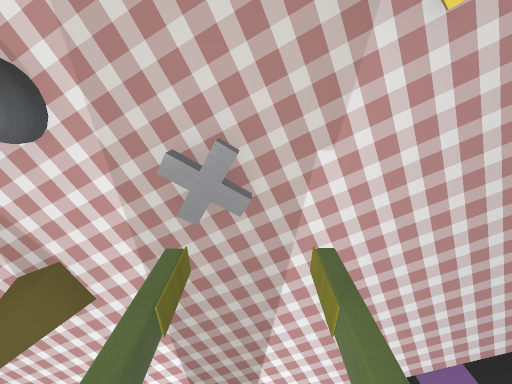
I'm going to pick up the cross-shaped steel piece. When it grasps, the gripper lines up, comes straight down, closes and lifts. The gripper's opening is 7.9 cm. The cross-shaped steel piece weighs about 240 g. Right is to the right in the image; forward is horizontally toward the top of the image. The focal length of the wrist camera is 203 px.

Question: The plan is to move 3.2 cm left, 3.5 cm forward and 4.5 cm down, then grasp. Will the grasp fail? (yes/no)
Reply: no
